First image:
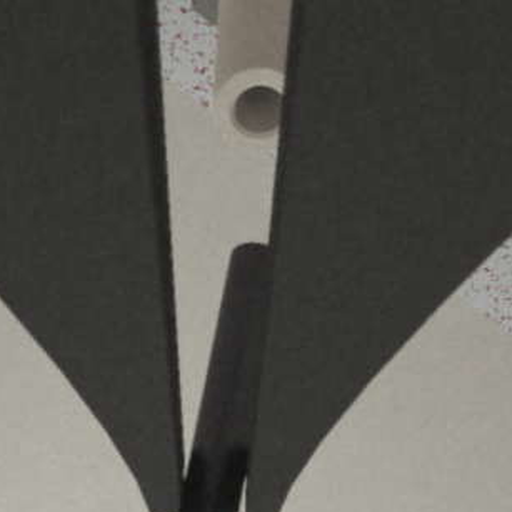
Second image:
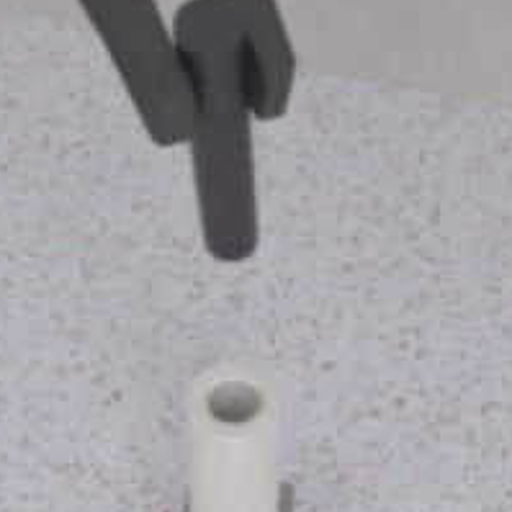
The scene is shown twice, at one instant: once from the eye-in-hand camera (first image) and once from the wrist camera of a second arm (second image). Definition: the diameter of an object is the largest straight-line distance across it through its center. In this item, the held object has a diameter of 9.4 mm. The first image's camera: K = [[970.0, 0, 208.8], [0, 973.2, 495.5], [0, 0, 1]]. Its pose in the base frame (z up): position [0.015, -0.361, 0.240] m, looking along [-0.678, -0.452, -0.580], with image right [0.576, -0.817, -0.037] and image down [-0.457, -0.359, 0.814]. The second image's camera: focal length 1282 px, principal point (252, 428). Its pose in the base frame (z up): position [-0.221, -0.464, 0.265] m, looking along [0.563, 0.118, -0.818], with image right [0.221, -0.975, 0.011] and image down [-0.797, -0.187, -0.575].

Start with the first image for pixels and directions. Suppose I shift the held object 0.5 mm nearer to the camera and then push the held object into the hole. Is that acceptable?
Not yet. That move goes the wrong way. Tilt the held object's rear end 8 deg to the right and 12 deg nearer to the camera, pivoting on its leading end. Move the held object 0.5 mm further from the camera. Then slide it straight in.
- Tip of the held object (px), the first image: (256, 259)
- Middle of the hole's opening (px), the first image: (260, 112)
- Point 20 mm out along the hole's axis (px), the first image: (259, 173)
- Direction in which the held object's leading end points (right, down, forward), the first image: [0.17, -0.90, 0.39]
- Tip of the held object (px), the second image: (231, 237)
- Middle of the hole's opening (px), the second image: (234, 399)
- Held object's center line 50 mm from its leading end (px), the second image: (210, 47)
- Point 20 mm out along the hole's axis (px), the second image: (234, 333)
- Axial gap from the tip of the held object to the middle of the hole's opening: 44.8 mm
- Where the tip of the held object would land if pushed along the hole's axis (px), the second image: (231, 397)
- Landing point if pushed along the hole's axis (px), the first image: (258, 109)
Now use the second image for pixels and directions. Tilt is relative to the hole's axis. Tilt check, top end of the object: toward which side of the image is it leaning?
Left
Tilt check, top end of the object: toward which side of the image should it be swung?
Right
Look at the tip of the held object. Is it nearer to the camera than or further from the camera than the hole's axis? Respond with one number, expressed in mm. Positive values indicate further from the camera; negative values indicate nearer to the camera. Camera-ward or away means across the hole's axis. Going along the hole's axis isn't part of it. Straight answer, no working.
0.4
